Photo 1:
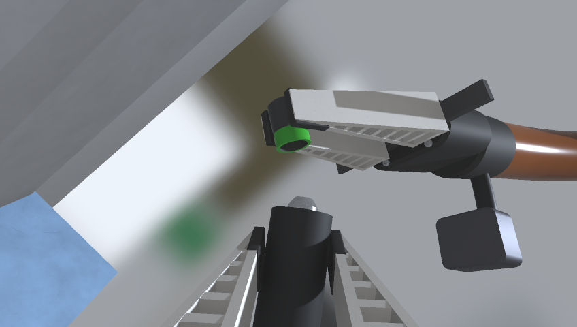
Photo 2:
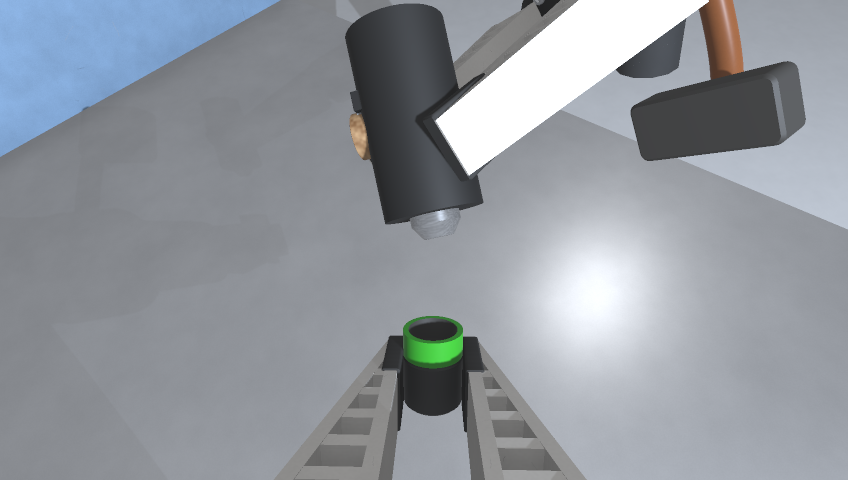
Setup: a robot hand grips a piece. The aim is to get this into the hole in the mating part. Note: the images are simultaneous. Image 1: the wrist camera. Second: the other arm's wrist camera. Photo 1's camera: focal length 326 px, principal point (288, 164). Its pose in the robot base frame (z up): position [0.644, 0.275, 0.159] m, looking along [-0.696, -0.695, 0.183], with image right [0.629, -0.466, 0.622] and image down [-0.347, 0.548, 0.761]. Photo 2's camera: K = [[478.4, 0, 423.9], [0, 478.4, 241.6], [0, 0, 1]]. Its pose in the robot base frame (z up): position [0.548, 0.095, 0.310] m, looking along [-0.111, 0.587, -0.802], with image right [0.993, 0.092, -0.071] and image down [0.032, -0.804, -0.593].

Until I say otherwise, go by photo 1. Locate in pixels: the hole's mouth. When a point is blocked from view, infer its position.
(293, 146)

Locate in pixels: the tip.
(304, 198)

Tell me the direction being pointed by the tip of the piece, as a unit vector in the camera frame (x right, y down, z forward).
[0.15, -0.95, 0.26]

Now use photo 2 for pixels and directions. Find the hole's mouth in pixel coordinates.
(433, 328)

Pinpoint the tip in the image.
(439, 236)

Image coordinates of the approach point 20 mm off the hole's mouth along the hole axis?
(433, 264)

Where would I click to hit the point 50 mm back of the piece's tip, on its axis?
(401, 63)

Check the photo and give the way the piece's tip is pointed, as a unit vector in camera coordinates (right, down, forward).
[0.21, 0.98, -0.01]

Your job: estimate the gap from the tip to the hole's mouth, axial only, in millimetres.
27.2 mm

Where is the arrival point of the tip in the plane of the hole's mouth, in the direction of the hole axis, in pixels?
(438, 324)

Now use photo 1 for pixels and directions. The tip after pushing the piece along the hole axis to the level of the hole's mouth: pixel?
(291, 144)

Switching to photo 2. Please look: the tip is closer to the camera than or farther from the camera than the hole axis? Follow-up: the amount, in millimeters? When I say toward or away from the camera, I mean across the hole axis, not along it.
Farther, 2.6 mm

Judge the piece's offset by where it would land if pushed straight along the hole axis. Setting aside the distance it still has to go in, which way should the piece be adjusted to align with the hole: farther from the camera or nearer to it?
Nearer

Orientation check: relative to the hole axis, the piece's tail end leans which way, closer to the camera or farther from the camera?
Farther

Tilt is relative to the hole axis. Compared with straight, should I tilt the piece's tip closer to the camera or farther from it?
Farther from the camera.

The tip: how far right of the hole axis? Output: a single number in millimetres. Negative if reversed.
1.6

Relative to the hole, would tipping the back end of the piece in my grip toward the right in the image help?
Yes

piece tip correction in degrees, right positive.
-12.6

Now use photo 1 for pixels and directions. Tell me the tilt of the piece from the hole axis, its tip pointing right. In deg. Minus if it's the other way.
20.9
